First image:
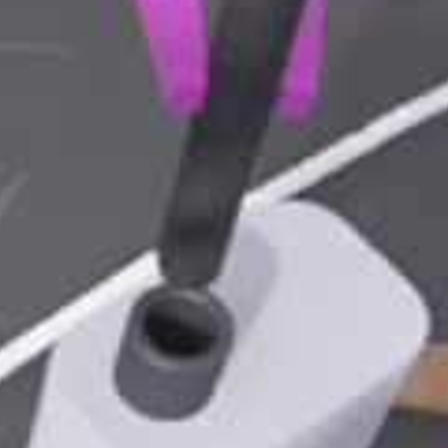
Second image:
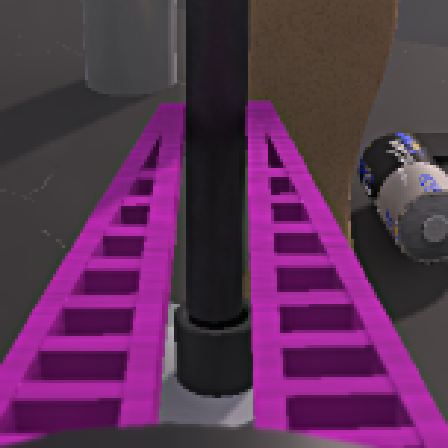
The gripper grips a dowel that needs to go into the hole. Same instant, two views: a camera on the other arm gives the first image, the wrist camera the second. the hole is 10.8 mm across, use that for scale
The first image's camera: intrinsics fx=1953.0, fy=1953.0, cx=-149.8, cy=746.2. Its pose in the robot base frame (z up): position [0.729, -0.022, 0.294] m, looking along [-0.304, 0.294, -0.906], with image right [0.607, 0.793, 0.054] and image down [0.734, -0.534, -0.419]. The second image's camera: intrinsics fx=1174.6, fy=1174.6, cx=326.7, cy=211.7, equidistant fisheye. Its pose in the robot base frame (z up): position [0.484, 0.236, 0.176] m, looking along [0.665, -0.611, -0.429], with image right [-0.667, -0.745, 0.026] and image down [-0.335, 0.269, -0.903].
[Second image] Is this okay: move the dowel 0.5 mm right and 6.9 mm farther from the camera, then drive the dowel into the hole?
Yes. It's already straight, so go ahead.
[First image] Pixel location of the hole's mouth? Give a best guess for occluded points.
[181, 324]
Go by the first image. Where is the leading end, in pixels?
[188, 262]
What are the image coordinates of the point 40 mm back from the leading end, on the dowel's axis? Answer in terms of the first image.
[249, 50]
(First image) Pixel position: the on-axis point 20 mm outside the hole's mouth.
[213, 231]
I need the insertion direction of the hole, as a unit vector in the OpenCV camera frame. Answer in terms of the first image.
[-0.05, 0.42, 0.91]
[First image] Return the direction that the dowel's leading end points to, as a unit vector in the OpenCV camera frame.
[-0.03, 0.42, 0.91]
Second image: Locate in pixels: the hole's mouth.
[217, 312]
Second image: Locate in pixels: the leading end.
[213, 307]
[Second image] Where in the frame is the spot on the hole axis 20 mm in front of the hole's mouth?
[215, 210]
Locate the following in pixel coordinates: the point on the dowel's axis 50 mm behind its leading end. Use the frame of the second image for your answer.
[217, 23]
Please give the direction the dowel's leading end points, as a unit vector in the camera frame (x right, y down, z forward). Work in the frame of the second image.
[-0.05, 0.90, 0.43]
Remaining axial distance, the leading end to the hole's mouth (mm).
5.0 mm
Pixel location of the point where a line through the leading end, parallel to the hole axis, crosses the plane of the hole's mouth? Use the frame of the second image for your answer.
[214, 332]
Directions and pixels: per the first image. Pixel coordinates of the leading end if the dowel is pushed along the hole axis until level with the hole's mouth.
[181, 284]
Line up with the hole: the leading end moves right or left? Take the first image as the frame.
Right
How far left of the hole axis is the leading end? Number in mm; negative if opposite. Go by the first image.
1.9
